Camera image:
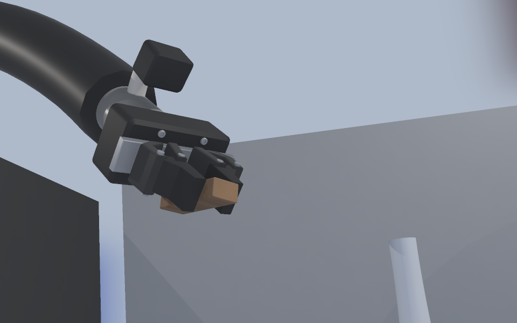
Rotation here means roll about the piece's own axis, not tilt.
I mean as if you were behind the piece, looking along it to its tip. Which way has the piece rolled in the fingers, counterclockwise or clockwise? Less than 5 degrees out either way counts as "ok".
counterclockwise
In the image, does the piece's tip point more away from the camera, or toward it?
toward
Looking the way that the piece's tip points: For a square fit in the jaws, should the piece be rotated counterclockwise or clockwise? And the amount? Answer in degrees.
clockwise, 8 degrees
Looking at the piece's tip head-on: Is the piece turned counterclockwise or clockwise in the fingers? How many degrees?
clockwise, 8 degrees
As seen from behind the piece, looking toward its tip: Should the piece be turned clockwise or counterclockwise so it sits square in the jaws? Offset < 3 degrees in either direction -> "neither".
clockwise
